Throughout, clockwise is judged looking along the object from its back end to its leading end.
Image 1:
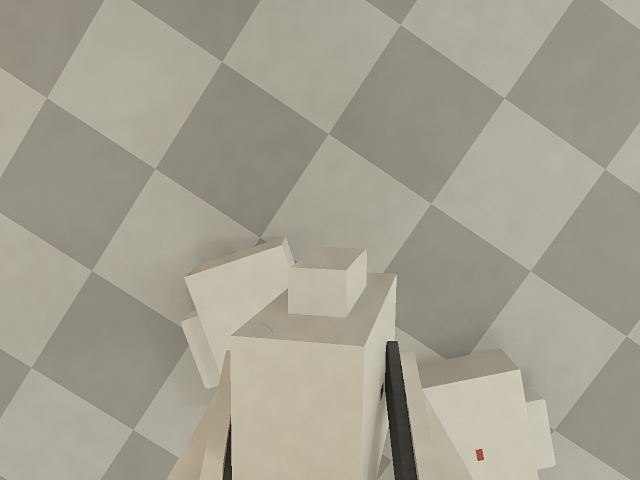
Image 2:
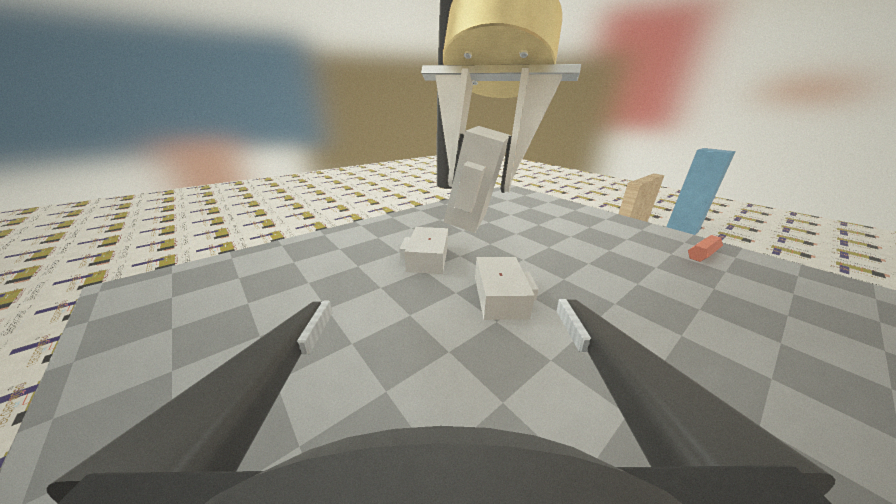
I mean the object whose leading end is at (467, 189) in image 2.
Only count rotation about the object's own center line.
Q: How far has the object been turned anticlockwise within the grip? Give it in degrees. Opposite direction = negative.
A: 12
